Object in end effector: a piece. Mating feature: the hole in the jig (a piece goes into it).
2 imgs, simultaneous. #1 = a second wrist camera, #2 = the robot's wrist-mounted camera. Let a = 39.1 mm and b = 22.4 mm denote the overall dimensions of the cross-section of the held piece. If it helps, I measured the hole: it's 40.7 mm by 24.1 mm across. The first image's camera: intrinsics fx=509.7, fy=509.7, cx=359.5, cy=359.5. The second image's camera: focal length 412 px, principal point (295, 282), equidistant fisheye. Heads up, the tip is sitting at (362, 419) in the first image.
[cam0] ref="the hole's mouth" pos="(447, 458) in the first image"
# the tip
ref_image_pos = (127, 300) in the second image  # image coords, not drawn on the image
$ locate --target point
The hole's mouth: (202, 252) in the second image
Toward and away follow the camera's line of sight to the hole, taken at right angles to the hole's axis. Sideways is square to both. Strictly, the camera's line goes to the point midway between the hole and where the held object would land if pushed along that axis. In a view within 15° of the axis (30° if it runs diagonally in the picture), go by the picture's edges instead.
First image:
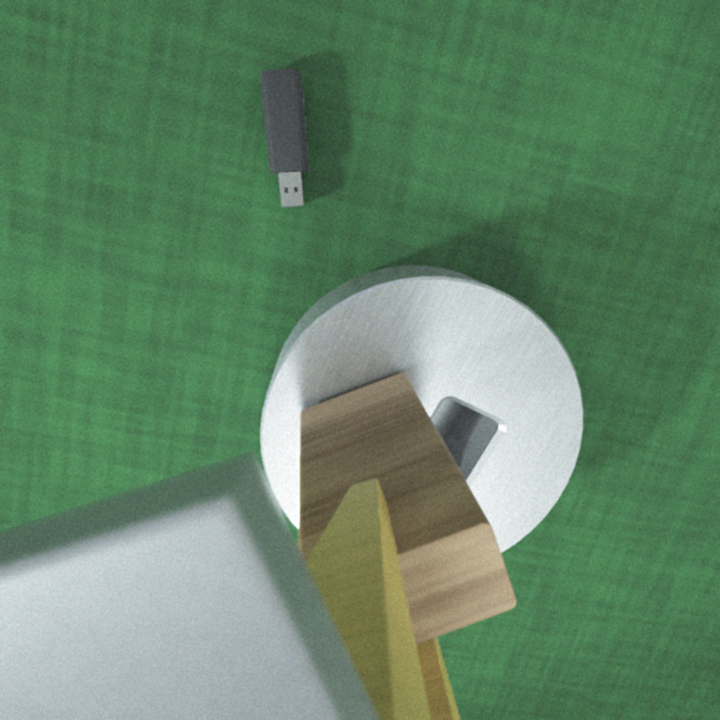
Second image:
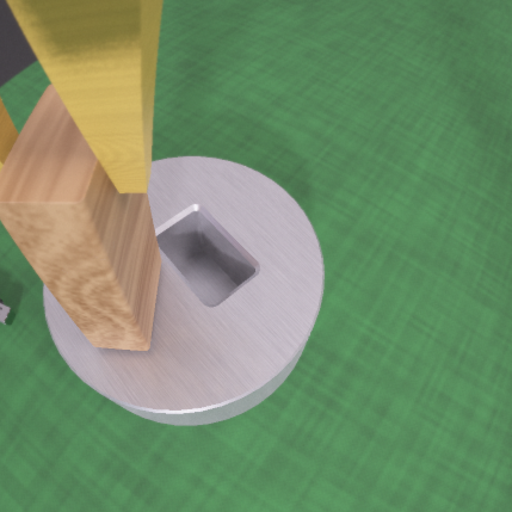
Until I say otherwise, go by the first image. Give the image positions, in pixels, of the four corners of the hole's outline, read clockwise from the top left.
(446, 398), (503, 425), (448, 514), (392, 491)
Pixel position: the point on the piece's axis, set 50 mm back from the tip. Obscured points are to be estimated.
(384, 501)
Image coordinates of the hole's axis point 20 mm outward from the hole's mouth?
(461, 486)
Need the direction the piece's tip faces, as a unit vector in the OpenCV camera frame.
[-0.11, -0.31, 0.94]
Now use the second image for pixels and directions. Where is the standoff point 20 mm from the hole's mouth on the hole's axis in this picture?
(198, 223)
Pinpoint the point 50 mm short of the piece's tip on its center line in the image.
(94, 222)
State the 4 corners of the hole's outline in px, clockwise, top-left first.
(151, 236), (196, 205), (258, 268), (210, 305)
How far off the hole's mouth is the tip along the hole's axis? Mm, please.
2.4 mm
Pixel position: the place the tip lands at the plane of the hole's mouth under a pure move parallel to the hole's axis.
(128, 303)
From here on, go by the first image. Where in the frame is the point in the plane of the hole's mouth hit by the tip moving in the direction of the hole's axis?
(361, 416)
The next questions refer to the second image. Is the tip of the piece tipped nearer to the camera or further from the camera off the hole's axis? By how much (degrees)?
nearer, 0.3°
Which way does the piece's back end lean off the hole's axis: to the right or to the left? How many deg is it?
right, 3.3°
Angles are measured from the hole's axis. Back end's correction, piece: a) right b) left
b
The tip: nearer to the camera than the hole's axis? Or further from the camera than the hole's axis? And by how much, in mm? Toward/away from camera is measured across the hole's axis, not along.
nearer, 9.9 mm
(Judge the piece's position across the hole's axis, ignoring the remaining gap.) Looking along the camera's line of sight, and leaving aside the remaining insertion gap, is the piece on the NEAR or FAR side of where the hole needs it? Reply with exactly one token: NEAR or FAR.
NEAR
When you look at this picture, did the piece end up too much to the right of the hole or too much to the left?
left
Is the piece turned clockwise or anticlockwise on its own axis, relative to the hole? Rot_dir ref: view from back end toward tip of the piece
clockwise
